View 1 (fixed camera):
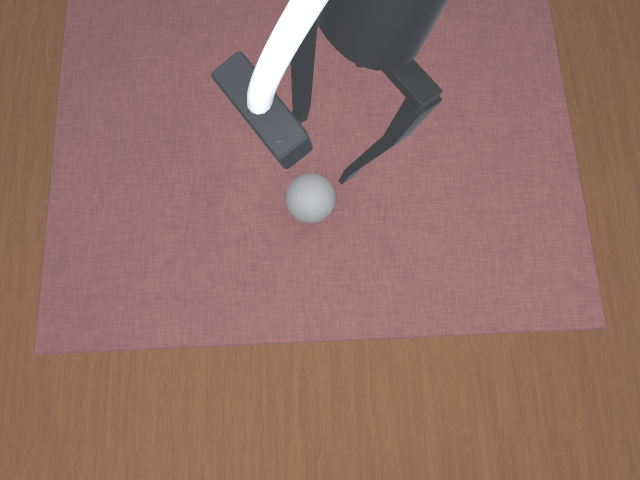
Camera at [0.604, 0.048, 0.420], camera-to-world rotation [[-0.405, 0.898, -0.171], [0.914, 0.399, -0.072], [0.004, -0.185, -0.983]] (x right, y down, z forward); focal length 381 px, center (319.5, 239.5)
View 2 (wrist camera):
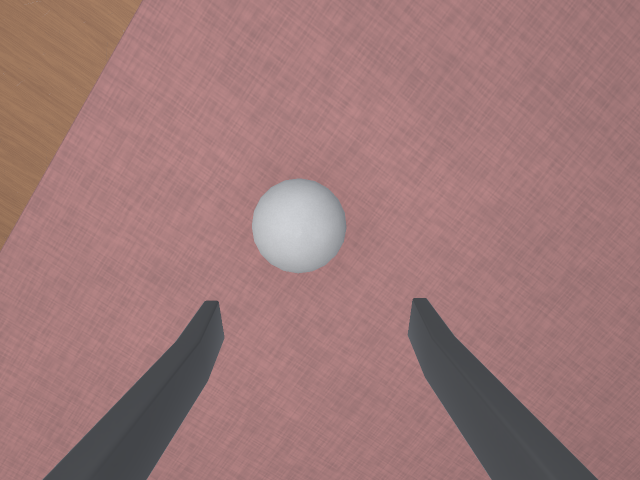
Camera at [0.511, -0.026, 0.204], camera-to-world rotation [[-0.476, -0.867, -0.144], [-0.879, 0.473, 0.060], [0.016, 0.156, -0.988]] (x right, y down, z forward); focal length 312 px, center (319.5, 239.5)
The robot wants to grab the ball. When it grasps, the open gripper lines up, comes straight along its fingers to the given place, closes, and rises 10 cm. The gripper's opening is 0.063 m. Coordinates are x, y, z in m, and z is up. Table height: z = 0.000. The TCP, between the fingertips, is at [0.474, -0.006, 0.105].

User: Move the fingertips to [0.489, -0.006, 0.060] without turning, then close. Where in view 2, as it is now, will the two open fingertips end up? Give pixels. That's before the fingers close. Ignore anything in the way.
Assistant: [232, 254] and [365, 252]

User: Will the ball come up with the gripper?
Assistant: No.

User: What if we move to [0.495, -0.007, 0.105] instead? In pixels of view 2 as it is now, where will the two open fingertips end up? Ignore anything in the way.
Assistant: [190, 265] and [384, 262]

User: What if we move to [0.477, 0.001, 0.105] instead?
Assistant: [199, 323] and [387, 320]

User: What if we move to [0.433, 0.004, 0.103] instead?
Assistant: [257, 424] and [430, 421]

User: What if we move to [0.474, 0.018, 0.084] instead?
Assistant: [186, 325] and [340, 323]

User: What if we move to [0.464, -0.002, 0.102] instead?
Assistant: [228, 345] and [408, 342]

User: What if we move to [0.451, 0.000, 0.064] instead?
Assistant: [261, 331] and [393, 329]

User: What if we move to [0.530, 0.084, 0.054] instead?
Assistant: [34, 265] and [164, 264]
